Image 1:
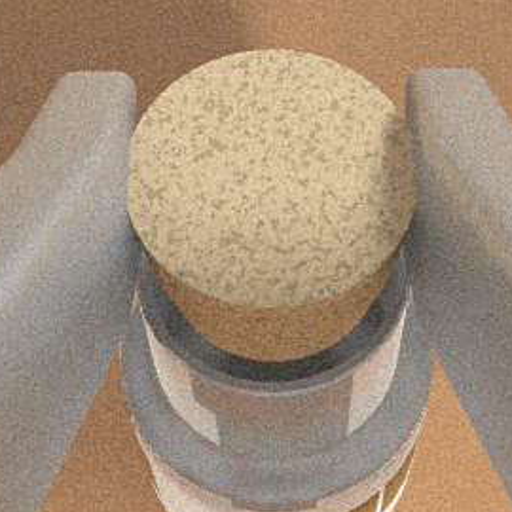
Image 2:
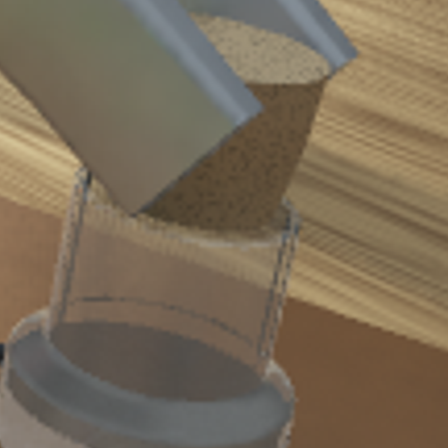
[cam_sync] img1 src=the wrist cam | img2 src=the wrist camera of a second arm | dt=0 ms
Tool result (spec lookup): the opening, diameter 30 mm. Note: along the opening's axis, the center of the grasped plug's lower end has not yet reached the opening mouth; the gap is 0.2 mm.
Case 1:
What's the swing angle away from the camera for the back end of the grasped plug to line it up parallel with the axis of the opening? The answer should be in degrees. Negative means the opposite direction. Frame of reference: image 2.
0.1
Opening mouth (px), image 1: x=273, y=264
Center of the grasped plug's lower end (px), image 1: x=274, y=263
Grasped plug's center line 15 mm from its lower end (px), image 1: x=272, y=205
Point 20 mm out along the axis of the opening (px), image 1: x=270, y=184
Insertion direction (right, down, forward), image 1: [0.00, 0.47, 0.89]
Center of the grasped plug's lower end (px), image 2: x=188, y=195
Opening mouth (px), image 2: x=188, y=195
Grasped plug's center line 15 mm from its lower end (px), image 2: x=209, y=96
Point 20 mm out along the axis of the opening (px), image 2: x=216, y=63
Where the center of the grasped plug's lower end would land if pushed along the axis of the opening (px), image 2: x=187, y=196
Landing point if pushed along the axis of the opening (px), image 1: x=274, y=264
